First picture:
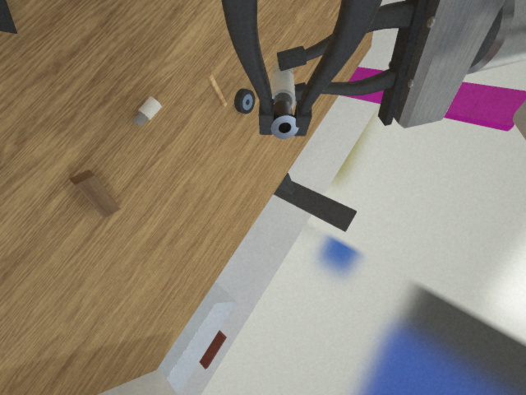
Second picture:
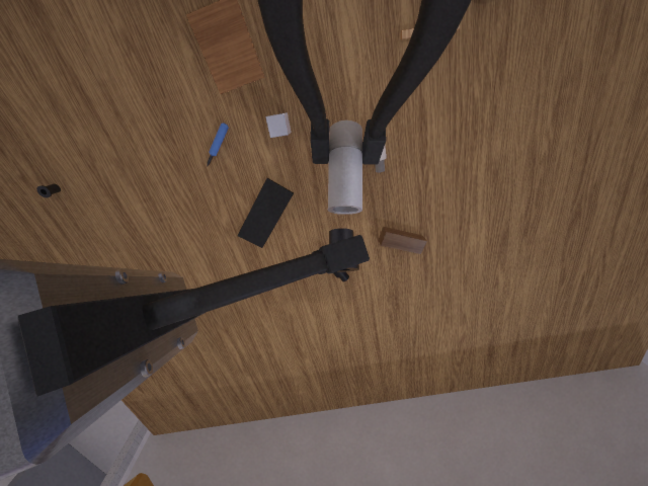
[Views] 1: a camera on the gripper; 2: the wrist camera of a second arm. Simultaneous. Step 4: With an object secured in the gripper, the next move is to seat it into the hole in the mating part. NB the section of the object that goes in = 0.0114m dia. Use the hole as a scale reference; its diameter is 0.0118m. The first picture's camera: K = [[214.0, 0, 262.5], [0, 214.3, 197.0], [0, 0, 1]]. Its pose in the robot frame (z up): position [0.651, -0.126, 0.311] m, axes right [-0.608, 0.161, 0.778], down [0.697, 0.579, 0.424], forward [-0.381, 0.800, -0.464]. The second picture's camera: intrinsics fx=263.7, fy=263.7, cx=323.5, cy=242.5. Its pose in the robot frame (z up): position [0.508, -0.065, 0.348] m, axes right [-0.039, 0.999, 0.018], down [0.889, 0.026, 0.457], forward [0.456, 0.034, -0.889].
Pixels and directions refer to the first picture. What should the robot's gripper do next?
Swing the object's tail end 5° left, pivoting on its tip. Shift the object 0.5 mm right and 1.6 mm away from the camera. Then guide it straight in.
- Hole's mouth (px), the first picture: (282, 102)
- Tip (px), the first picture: (281, 109)
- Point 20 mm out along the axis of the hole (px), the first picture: (282, 121)
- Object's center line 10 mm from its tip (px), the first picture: (283, 119)
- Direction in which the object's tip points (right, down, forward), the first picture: [-0.04, -0.82, 0.57]
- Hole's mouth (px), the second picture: (344, 210)
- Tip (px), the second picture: (341, 231)
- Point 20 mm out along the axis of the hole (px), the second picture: (344, 252)
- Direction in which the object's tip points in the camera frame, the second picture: [-0.01, -0.97, 0.23]
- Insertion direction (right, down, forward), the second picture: [0.02, -0.99, 0.14]
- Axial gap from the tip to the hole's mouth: 10.3 mm
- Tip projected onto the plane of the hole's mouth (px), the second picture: (341, 210)
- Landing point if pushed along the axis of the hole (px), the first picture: (281, 99)
